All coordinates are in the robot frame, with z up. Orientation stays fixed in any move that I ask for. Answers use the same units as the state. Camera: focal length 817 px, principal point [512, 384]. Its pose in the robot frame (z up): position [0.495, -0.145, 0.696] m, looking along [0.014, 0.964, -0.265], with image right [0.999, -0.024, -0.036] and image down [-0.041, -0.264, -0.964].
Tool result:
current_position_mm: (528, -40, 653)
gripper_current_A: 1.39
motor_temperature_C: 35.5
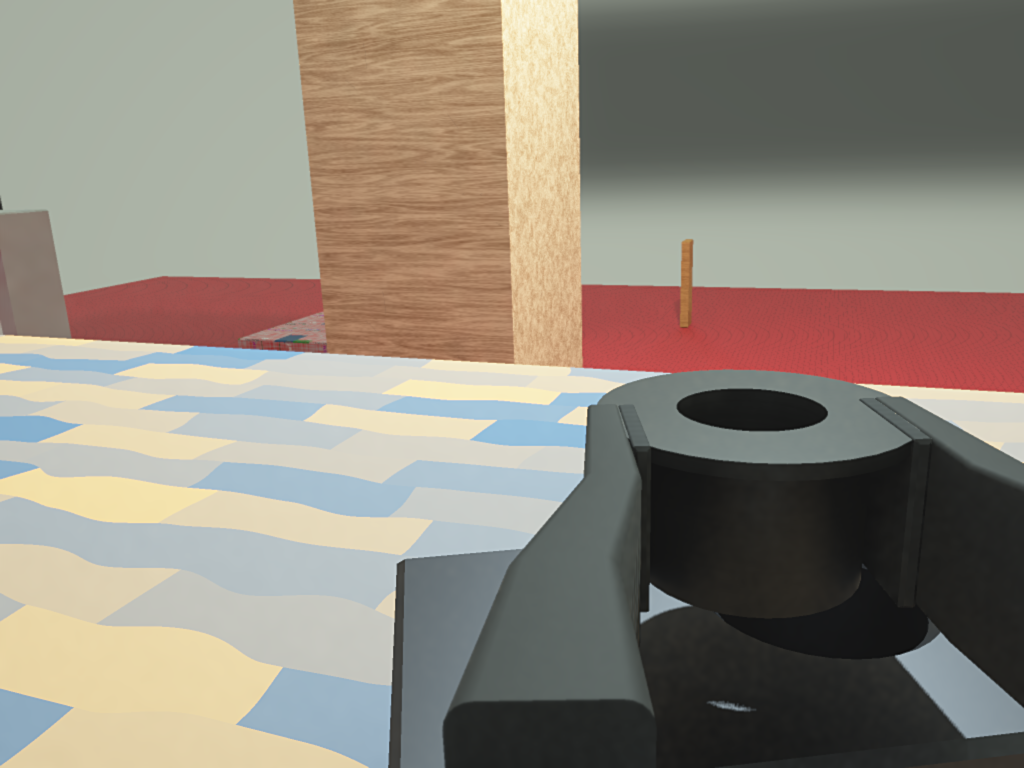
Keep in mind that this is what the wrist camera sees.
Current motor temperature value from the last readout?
35.5 C
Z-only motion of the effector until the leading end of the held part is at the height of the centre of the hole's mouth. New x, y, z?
(528, -40, 642)
